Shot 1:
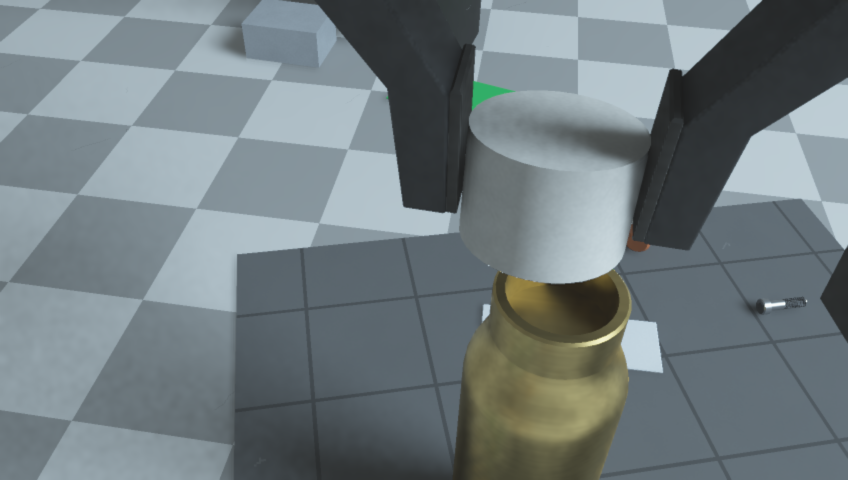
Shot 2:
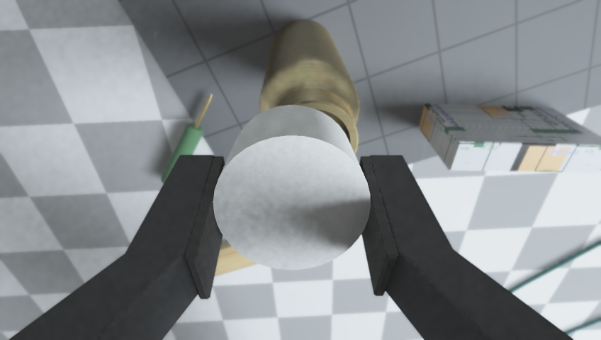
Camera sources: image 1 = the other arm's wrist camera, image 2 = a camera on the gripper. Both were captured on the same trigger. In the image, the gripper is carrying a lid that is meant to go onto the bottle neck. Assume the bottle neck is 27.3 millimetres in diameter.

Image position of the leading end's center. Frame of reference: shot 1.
[541, 233]

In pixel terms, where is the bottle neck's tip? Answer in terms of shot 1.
[562, 291]

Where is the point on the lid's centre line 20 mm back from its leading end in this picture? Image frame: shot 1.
[557, 138]

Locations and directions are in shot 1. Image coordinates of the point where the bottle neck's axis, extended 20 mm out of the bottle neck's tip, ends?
[578, 214]

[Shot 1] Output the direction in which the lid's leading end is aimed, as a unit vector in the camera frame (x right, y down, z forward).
[-0.05, 0.82, 0.57]

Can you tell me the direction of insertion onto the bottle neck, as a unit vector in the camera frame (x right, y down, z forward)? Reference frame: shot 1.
[-0.02, 0.74, 0.68]

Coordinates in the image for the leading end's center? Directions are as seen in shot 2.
[292, 163]

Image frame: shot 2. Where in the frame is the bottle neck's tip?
[312, 144]

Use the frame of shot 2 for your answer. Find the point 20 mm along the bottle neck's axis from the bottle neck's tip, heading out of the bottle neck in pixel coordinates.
[316, 184]

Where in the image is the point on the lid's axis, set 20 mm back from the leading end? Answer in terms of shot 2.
[292, 204]

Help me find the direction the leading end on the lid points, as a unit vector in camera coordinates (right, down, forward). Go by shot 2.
[-0.04, -0.43, 0.90]

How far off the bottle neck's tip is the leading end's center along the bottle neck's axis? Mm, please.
12.8 mm

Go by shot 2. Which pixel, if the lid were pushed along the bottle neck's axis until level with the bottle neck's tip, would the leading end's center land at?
[292, 140]

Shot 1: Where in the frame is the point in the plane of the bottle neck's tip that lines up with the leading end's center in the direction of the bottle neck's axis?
[532, 281]

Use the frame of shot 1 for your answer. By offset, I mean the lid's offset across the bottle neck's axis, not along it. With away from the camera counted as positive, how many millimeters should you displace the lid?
-1.2 mm

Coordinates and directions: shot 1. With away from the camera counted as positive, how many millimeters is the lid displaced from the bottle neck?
1.2 mm

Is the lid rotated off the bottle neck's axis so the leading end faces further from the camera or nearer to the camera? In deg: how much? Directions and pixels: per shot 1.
Nearer, 8 degrees

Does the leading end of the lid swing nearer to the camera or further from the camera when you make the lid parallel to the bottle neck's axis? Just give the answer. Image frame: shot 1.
Further

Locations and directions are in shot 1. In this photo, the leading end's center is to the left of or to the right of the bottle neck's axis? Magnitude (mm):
Left, 6.0 mm

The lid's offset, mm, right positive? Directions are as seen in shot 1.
-6.0 mm
